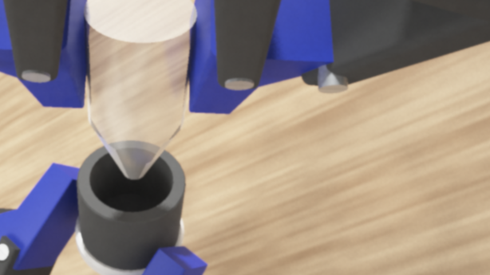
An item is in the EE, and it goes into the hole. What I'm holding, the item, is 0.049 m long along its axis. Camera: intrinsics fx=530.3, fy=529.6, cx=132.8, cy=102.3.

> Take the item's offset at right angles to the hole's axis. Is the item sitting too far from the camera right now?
No

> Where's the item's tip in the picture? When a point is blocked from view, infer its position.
(134, 171)

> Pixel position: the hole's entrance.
(131, 178)

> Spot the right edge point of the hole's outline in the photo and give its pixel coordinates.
(173, 179)

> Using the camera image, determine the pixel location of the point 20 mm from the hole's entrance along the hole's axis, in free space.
(133, 127)

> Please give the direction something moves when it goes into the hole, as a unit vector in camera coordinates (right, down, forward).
[-0.03, 0.75, 0.66]

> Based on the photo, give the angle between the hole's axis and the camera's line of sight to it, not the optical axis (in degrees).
41

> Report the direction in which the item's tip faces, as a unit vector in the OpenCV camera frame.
[-0.03, 0.75, 0.66]

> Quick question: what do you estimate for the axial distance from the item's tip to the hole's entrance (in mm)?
10.7

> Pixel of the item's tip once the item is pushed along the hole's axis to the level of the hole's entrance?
(133, 197)
